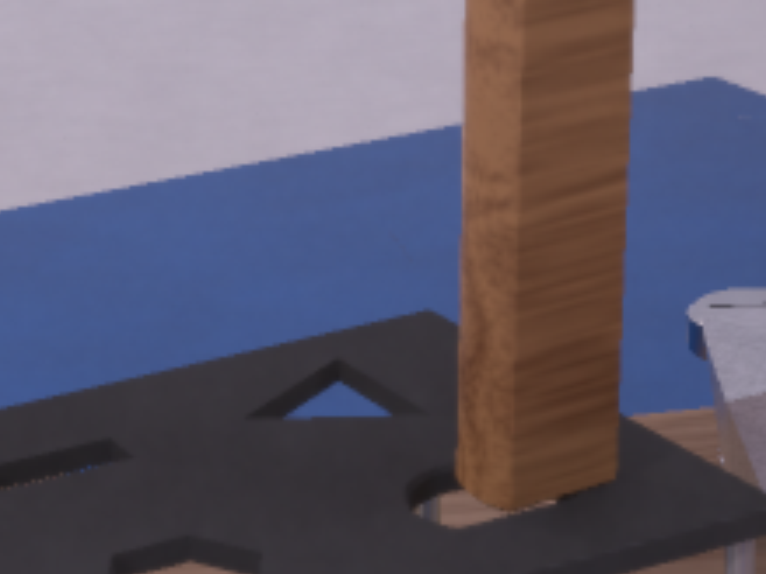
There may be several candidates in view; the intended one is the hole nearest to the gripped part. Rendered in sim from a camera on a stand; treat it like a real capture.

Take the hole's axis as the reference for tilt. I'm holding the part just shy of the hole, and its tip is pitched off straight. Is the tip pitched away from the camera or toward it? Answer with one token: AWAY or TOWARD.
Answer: AWAY

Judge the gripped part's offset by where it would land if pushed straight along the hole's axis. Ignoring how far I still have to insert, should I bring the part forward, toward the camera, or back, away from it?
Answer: I should bring it forward.

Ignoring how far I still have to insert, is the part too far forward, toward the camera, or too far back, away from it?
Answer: It's too far back.

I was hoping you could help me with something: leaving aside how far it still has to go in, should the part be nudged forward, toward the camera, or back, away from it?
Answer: forward

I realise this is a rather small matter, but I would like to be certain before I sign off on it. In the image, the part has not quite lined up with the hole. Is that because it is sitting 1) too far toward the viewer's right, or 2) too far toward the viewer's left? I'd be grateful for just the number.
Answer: 1

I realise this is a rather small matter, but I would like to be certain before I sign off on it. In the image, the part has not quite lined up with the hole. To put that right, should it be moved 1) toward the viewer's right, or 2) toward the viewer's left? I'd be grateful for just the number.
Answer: 2

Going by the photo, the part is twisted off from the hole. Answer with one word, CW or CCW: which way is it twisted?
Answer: CCW

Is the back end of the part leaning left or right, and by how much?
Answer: Right, 3°

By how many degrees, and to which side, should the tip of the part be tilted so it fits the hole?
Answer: 3° to the right

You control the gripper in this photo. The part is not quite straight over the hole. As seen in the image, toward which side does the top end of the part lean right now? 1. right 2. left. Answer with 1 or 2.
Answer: 1
